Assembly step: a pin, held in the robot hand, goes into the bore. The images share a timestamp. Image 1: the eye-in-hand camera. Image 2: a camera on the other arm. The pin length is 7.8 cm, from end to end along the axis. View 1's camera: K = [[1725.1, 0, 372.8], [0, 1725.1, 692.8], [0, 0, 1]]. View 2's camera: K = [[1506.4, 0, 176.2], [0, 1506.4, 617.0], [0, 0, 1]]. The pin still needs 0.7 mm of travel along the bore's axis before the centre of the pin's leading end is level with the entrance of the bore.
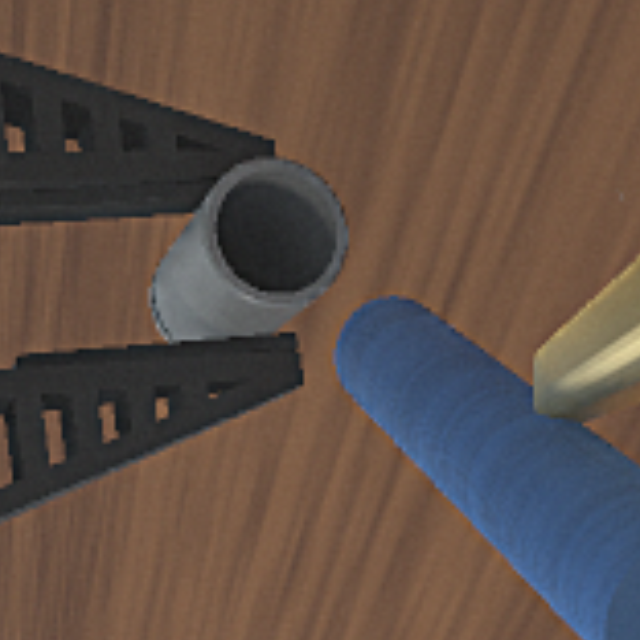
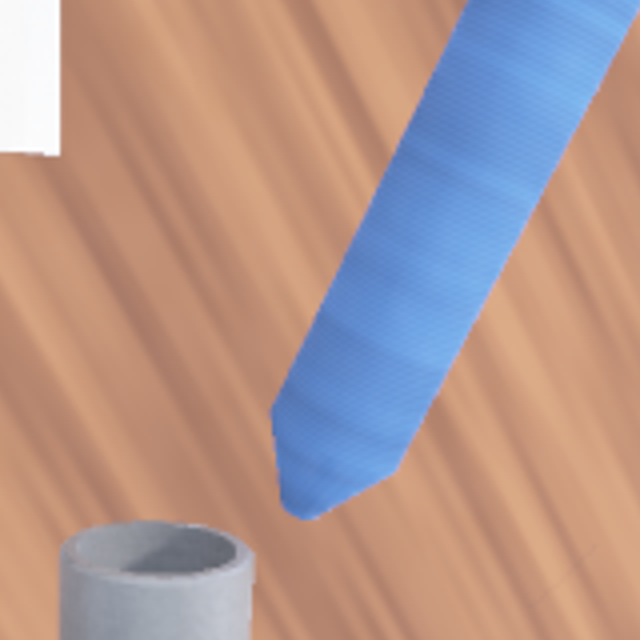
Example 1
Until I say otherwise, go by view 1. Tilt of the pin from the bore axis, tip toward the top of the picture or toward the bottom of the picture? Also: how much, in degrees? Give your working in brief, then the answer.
Tip at [373, 338]
50 mm back along its center line: [538, 485]
If it were straight, that would be at [559, 221]
The difference has a component of 255.9 px toward the bottom of the picture
At about 13.54 px/mm, that's 255.9 / 13.54 = 18.9 mm
Its rear end leans asin(18.9 / 50) = 22° that way, so its tip points toward the top of the picture
So: up, 22 deg

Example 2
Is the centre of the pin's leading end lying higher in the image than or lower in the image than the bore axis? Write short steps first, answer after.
Tip at [373, 338], bore at [277, 231]
Gap along the axis ≈ 0.7 mm
Pushed straight in, it lands at [371, 339]
Its miss has a component of 102.3 px toward the bottom of the picture
Scale that way ≈ 10.01 px/mm
Offset = 102.3 / 10.01 = 10.2 mm
So: lower
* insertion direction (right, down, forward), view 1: [-0.27, -0.03, 0.96]
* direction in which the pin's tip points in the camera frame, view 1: [-0.25, -0.40, 0.88]
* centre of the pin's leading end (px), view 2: [296, 511]
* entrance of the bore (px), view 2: [156, 548]
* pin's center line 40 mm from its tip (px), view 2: [538, 33]
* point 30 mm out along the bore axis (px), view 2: [168, 138]
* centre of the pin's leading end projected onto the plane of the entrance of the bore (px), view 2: [296, 519]

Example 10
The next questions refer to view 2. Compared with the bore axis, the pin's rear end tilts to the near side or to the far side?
near side
